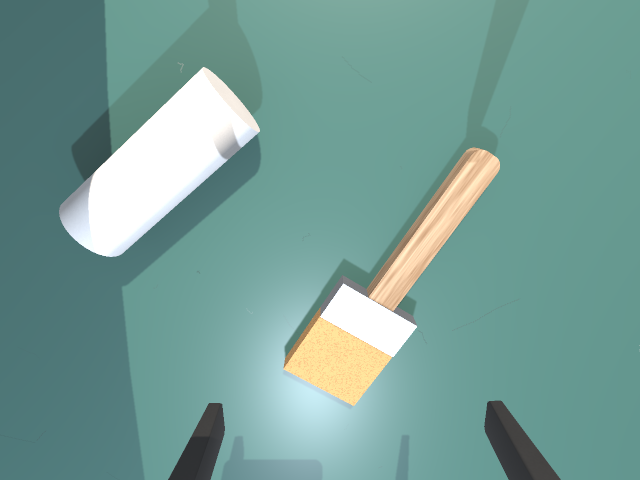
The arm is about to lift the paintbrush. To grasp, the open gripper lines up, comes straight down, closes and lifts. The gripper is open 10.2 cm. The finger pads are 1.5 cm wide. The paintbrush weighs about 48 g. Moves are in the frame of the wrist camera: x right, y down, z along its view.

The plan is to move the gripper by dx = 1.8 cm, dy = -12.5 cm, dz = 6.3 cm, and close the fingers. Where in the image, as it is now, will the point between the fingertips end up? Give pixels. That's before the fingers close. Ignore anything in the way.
(377, 134)

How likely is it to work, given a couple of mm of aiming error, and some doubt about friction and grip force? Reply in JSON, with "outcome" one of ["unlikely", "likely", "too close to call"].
{"outcome": "unlikely"}
